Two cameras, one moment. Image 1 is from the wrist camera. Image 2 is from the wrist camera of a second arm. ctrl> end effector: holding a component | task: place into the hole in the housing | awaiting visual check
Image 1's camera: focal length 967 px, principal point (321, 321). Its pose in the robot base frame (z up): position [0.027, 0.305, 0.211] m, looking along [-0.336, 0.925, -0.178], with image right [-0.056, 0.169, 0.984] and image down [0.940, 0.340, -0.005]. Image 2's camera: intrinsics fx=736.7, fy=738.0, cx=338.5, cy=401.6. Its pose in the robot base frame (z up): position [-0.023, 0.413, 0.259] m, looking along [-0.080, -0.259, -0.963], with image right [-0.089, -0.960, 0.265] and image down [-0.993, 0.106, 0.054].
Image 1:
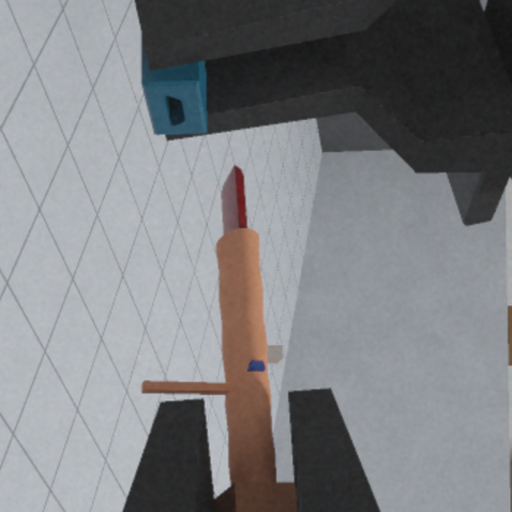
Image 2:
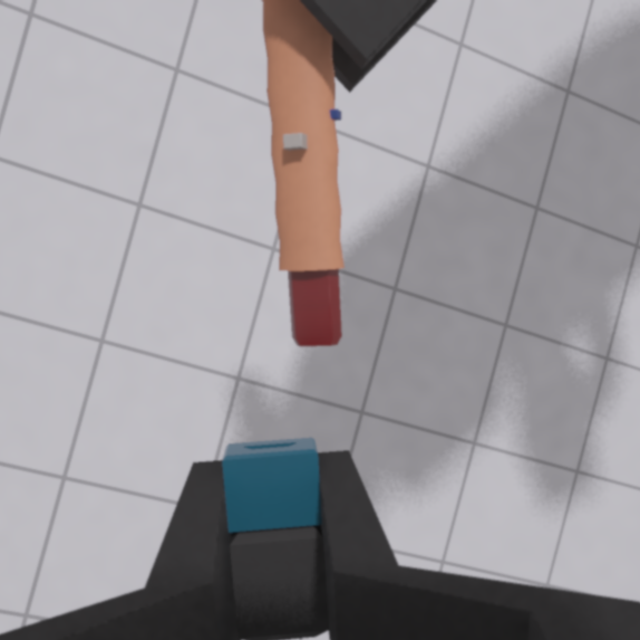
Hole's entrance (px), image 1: (175, 111)
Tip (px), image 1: (232, 176)
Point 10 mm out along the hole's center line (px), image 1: (175, 186)
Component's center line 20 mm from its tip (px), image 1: (244, 350)
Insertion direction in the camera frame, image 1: [-0.06, -0.93, 0.35]
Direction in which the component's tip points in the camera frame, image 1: [-0.09, -0.93, 0.36]
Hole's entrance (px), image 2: (270, 446)
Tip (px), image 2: (315, 345)
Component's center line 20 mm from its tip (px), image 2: (304, 148)
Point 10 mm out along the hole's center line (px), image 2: (263, 362)
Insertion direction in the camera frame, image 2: [0.06, 0.98, 0.19]
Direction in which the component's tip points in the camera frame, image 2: [0.05, 0.97, 0.22]
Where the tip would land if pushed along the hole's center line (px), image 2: (322, 457)
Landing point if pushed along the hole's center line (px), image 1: (230, 80)

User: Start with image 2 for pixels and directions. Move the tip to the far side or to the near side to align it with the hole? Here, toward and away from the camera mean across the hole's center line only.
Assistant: Far side

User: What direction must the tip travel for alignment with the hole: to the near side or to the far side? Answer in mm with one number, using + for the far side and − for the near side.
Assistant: 6.8

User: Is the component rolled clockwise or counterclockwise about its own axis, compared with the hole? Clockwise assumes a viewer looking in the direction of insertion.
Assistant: Clockwise

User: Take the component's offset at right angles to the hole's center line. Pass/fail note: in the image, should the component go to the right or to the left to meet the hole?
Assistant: To the left

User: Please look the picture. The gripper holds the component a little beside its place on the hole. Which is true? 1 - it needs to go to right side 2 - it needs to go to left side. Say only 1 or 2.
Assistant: 2

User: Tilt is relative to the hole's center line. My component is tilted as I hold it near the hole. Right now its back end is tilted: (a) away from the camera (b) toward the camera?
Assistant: b

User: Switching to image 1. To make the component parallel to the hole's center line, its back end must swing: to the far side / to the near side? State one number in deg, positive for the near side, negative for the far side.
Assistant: 0
